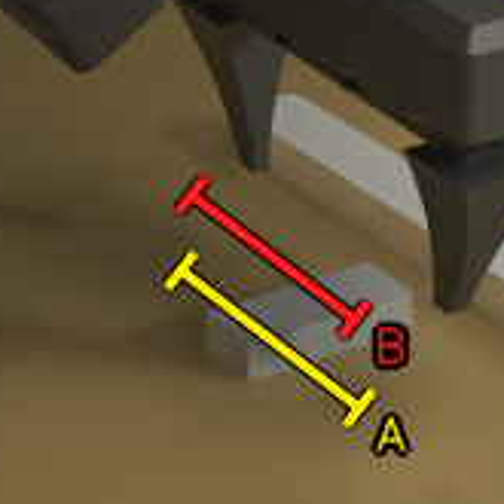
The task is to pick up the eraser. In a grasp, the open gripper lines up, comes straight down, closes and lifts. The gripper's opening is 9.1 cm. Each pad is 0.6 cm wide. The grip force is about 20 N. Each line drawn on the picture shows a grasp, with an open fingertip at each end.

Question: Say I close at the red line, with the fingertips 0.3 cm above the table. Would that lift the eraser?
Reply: No
